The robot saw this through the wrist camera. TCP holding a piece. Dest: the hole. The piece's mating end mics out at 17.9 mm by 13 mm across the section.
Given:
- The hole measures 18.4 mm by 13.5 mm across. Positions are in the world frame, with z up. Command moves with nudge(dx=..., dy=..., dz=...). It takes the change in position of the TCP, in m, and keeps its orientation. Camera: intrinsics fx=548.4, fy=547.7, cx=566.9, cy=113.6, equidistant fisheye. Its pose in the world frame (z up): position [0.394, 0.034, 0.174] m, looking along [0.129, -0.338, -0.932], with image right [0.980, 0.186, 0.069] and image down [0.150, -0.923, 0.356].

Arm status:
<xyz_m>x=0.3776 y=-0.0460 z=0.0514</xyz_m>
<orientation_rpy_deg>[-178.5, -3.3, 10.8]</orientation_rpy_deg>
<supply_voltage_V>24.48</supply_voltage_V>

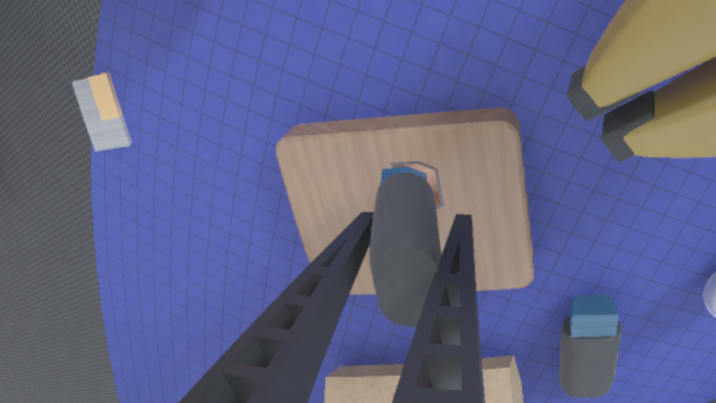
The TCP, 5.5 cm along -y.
nudge(dx=0.0000, dy=-0.0550, dz=0.0000)
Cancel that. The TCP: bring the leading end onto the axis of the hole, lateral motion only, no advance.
nudge(dx=0.0007, dy=-0.0081, dz=0.0000)
